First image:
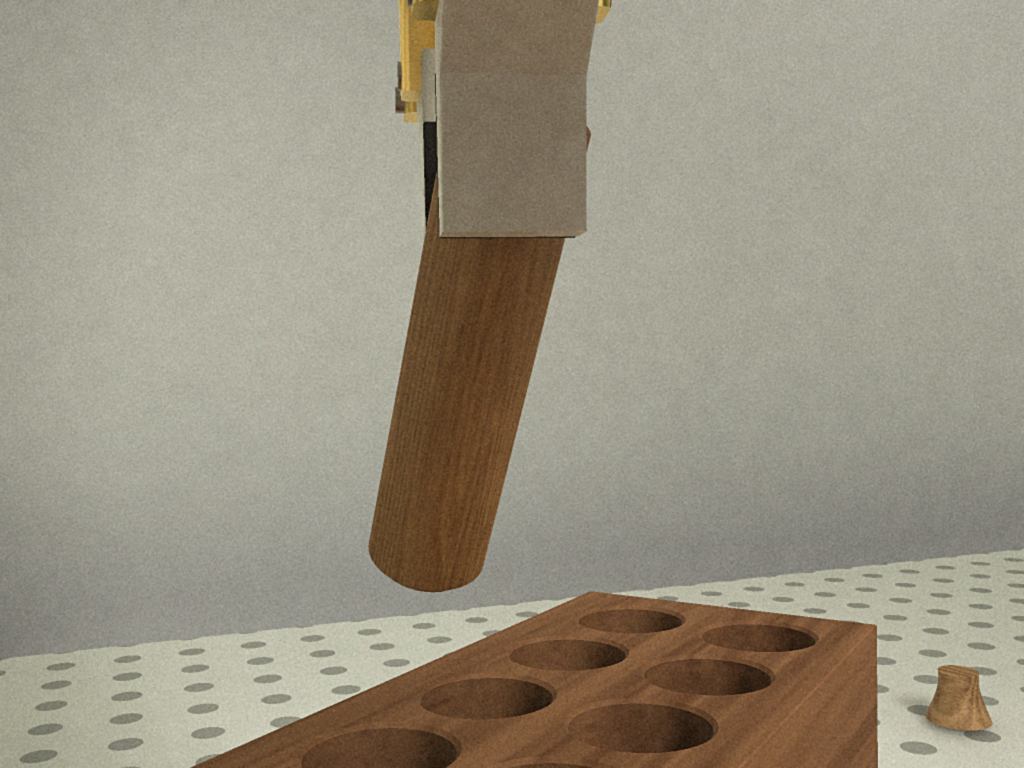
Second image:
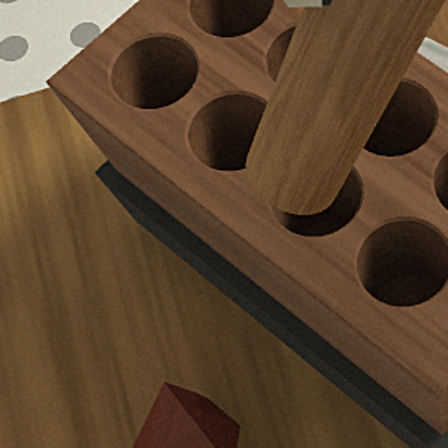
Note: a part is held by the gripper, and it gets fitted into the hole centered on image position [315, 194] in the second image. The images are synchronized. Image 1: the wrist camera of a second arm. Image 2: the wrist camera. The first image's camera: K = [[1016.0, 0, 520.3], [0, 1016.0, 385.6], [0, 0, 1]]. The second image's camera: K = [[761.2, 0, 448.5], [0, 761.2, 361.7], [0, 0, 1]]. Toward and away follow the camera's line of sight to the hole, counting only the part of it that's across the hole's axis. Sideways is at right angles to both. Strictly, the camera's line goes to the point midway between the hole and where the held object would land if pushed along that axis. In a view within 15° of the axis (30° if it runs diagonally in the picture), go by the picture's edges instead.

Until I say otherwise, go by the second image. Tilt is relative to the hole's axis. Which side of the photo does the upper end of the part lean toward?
The right.

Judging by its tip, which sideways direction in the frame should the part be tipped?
Right

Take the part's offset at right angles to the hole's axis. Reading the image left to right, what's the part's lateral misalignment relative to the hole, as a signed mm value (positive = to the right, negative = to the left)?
-4.4 mm

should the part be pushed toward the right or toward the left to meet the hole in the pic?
toward the right

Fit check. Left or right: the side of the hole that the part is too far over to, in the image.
Left

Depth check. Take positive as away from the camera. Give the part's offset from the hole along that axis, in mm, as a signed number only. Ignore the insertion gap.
-9.4

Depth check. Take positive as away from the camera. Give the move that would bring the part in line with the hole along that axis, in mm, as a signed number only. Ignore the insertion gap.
+9.4

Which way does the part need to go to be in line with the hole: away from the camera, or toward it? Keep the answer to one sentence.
It needs to go away from the camera.
